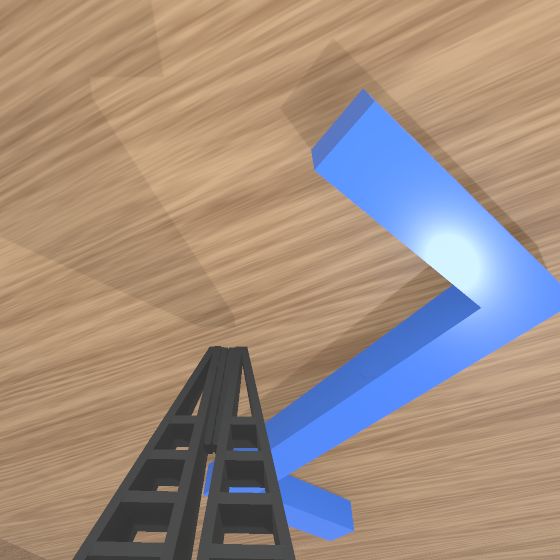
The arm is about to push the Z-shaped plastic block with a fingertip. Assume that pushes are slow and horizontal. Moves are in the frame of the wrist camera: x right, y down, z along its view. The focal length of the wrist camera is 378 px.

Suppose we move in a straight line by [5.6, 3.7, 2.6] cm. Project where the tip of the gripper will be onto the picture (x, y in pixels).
[375, 431]

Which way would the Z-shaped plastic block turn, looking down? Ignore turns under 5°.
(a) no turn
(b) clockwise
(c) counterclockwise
a
